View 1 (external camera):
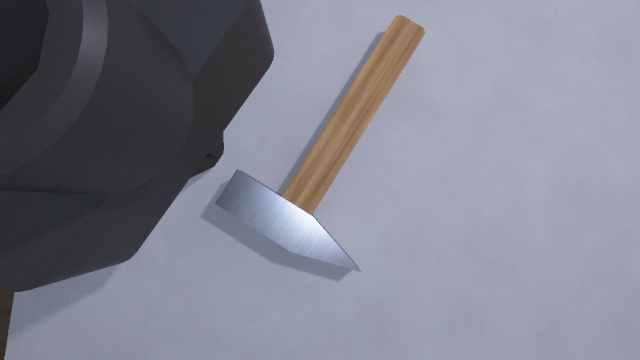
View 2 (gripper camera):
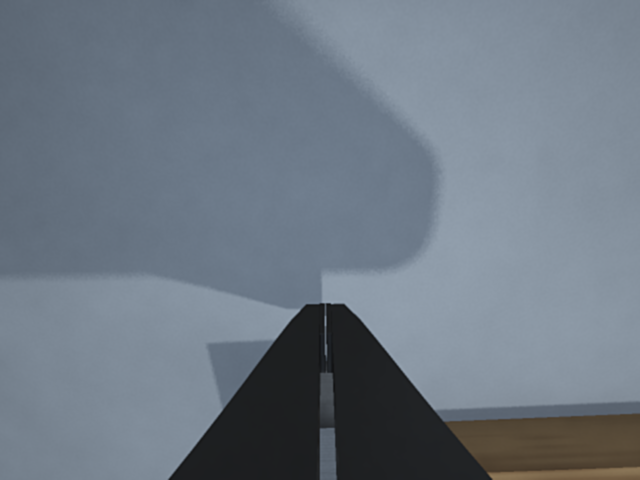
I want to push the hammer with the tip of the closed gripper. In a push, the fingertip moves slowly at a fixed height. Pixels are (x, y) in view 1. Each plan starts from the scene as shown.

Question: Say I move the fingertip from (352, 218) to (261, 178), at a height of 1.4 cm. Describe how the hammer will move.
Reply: It slides, and turns counterclockwise by about 25° (seen from above).

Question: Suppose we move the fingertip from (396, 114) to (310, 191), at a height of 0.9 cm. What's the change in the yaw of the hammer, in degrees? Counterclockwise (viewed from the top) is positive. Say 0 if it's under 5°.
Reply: 22

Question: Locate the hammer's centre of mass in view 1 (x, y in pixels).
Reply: (288, 210)

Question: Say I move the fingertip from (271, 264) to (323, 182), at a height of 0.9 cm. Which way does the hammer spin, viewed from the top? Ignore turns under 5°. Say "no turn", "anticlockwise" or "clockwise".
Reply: anticlockwise

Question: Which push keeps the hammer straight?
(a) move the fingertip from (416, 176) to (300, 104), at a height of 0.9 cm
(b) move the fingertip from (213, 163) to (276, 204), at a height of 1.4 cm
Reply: (b)
